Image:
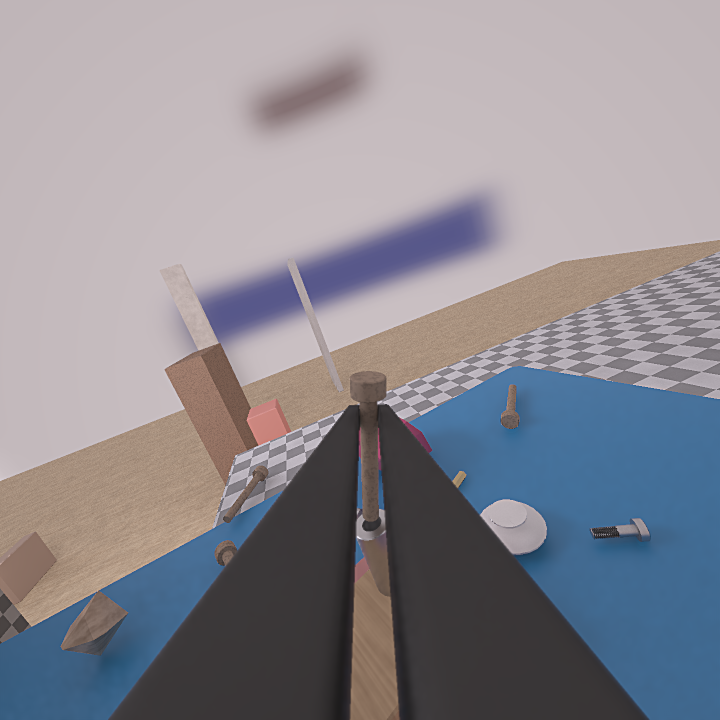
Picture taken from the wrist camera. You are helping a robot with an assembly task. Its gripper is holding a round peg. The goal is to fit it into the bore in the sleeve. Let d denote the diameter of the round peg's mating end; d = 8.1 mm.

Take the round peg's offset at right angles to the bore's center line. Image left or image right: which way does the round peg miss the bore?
Image right

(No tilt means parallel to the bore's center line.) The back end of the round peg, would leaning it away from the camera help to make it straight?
Yes

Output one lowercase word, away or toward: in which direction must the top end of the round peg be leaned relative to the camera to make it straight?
away

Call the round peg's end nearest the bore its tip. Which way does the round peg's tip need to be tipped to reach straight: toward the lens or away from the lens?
Toward the lens, by 5°.

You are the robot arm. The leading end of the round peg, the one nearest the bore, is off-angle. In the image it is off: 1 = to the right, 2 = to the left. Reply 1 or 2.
2
